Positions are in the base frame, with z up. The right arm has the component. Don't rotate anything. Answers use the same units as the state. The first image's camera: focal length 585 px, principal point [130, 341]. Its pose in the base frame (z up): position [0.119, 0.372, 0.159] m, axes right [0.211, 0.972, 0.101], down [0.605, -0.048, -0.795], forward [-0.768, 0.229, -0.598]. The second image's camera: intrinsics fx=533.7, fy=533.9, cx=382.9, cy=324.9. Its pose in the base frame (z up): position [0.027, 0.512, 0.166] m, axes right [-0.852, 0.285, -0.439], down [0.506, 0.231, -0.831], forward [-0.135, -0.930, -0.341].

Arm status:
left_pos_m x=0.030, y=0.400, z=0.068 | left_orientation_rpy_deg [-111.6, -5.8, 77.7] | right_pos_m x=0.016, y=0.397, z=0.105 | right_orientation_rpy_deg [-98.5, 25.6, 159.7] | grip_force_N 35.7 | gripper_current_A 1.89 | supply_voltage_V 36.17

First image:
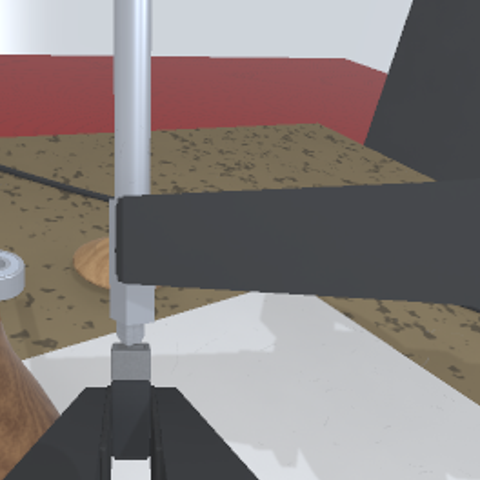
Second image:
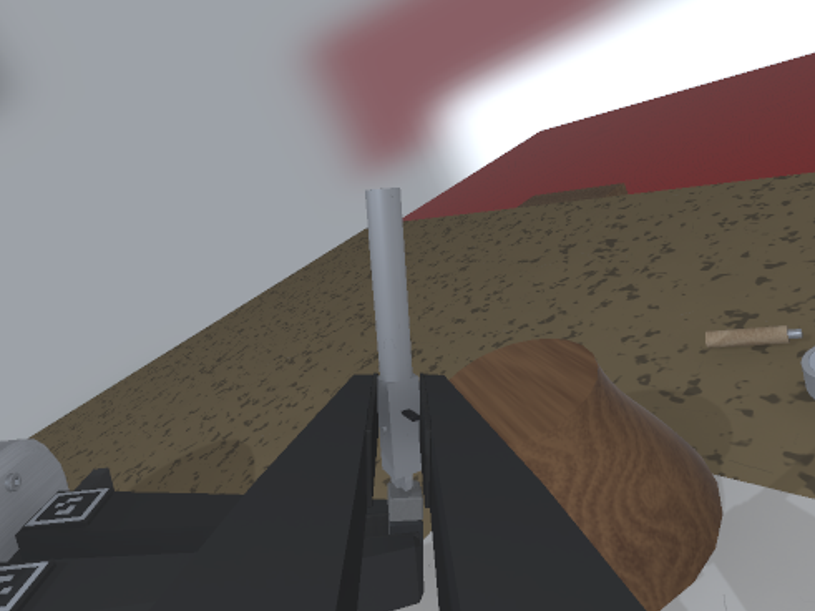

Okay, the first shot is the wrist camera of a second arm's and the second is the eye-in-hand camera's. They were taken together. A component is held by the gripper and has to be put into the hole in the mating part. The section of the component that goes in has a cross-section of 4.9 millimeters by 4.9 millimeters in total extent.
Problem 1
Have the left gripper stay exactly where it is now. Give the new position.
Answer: x=0.030, y=0.400, z=0.068
